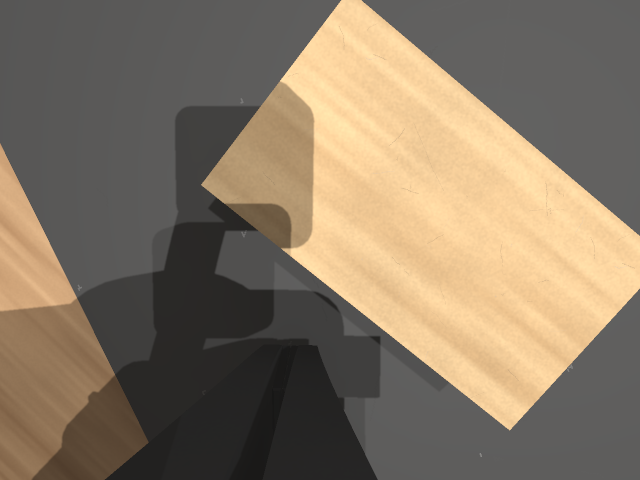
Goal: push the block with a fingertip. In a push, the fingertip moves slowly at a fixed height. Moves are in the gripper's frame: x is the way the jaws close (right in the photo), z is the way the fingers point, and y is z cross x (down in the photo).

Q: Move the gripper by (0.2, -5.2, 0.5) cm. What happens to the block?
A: It slides, and turns clockwise by about 25° (seen from above).

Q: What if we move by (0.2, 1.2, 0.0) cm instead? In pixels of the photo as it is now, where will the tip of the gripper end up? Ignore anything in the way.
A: (297, 401)
